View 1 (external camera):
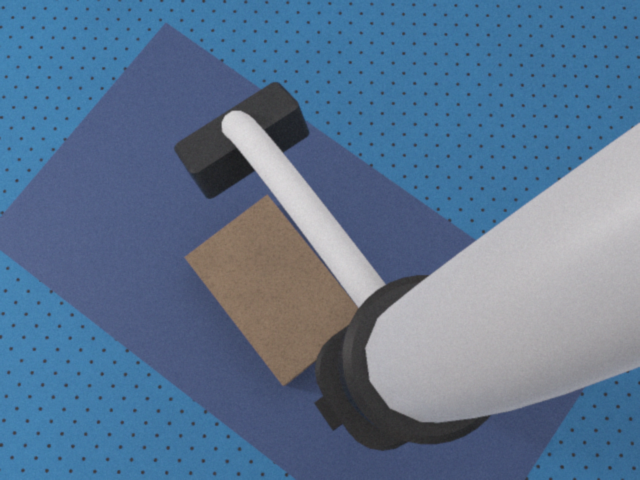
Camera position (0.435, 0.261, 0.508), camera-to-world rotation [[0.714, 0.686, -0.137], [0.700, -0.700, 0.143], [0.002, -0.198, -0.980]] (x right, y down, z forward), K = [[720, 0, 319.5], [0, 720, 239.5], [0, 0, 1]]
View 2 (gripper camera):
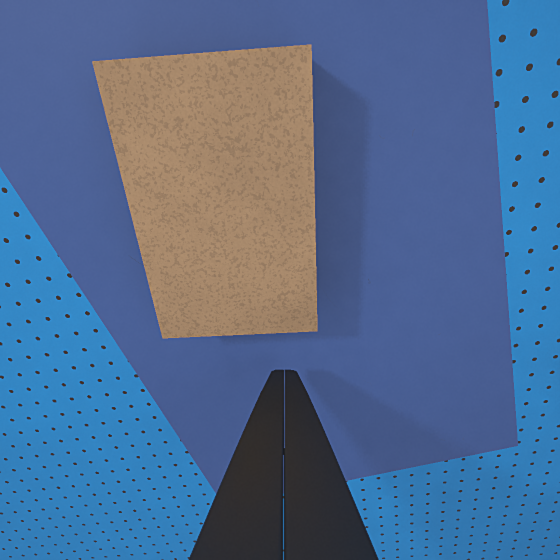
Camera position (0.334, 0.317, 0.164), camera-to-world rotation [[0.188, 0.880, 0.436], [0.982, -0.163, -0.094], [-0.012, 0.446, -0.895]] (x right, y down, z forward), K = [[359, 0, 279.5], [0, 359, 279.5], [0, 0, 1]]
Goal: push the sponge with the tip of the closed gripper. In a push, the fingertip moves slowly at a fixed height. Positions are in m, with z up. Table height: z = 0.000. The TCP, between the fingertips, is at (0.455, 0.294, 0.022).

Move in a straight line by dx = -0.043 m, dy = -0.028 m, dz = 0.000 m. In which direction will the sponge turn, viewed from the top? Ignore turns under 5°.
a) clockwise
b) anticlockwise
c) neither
a
